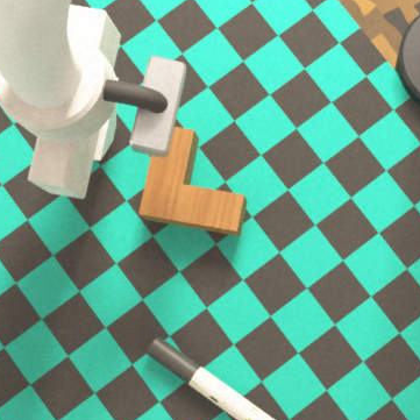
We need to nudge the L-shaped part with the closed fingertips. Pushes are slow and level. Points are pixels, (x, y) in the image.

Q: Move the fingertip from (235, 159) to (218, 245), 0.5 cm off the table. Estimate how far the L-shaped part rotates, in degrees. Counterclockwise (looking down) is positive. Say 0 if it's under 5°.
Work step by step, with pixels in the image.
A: In the image, it goes mostly down.
The center of mass is at (186, 189).
The push's line passes right of the center of mass.
Pushing down, right of the center of mass, turns it clockwise.
Answer: -55
